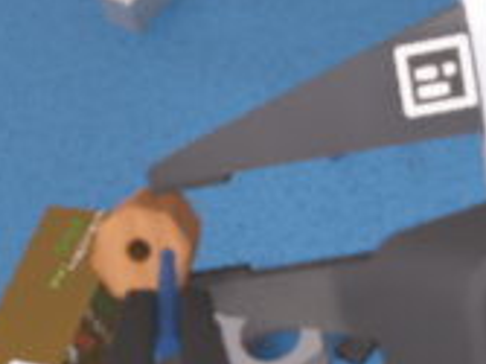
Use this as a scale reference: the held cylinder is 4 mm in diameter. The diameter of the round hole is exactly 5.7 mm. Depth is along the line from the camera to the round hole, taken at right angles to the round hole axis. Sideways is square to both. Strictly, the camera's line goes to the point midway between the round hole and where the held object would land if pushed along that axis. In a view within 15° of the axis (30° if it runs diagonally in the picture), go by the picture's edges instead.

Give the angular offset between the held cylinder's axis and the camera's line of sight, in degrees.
20
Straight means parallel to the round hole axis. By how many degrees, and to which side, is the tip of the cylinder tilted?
9° to the left
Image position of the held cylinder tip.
[167, 256]
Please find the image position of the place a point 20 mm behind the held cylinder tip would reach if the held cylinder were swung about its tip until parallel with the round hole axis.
[152, 282]
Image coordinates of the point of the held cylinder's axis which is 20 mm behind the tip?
[167, 290]
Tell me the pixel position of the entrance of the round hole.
[138, 251]
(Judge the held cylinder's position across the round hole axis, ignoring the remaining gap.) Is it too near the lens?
Yes
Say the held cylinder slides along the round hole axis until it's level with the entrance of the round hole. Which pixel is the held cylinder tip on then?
[172, 246]
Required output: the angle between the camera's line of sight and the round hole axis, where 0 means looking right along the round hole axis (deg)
18
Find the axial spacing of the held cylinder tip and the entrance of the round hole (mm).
8
